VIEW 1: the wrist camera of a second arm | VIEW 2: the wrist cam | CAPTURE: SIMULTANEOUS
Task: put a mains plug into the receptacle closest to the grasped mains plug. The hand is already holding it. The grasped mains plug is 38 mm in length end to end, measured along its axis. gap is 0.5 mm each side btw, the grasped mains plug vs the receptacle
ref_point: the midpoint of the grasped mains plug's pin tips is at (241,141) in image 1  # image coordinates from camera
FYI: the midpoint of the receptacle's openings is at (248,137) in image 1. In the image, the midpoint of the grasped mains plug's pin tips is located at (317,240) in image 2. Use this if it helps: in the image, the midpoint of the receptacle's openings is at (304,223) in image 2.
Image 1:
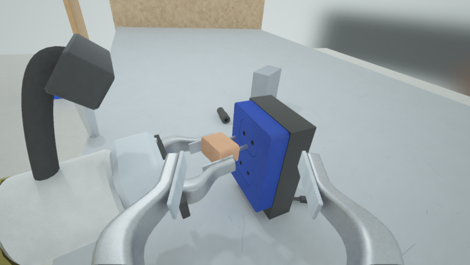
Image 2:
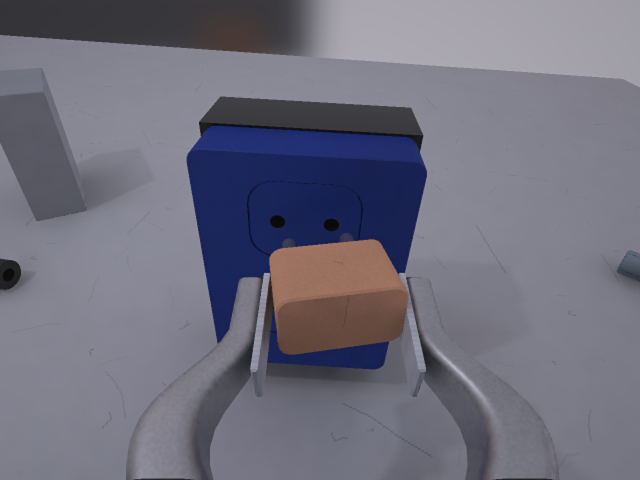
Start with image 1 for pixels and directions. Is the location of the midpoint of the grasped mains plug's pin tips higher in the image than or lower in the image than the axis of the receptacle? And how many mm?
Lower, 2 mm
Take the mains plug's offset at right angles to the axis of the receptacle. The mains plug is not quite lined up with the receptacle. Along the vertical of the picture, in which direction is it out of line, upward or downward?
Downward
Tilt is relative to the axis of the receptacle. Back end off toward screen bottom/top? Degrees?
Toward screen bottom, 5°
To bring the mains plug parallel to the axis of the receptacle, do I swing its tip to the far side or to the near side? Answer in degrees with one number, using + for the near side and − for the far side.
12
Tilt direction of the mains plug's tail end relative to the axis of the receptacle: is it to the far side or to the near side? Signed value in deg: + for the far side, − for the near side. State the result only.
-12
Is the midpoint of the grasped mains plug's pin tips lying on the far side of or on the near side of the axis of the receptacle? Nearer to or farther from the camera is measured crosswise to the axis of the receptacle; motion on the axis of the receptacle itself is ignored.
Near side
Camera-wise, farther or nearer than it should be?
Nearer
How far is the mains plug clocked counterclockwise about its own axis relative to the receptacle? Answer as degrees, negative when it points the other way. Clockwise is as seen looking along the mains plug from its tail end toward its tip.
2
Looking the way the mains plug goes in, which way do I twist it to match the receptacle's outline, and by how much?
Clockwise, 2°
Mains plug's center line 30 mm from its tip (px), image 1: (217,149)
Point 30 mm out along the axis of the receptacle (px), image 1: (222,143)
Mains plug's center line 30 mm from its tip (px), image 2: (336,301)
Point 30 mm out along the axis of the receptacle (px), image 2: (296,281)
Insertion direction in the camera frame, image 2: [0.05, -0.59, 0.81]
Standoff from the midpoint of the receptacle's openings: 11 mm
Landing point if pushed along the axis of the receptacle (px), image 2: (318,222)
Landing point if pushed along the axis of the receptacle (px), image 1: (250,139)
